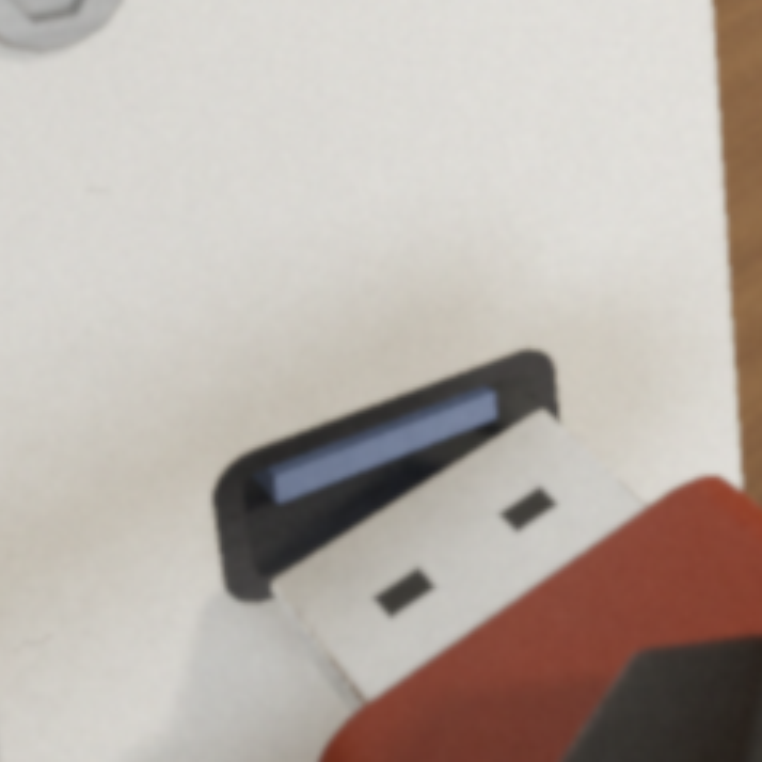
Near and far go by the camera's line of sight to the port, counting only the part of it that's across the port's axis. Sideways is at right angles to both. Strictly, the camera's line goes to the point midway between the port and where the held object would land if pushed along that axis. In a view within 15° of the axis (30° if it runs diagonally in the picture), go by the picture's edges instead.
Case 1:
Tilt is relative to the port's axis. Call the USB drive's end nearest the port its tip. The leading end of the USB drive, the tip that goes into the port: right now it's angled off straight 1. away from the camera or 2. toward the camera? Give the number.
2

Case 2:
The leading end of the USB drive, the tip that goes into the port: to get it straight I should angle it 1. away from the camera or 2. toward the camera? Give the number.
1

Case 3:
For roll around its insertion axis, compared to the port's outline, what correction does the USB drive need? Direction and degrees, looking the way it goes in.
Clockwise 15°

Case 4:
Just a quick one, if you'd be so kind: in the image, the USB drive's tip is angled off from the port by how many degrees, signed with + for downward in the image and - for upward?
-2°

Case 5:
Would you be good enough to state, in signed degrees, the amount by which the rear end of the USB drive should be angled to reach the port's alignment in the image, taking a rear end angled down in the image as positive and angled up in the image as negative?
-2°

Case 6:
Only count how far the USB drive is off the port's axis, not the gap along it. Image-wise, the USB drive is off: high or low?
Low

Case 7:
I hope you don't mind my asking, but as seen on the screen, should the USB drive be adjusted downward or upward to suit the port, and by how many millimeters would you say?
Upward, 0.8 mm
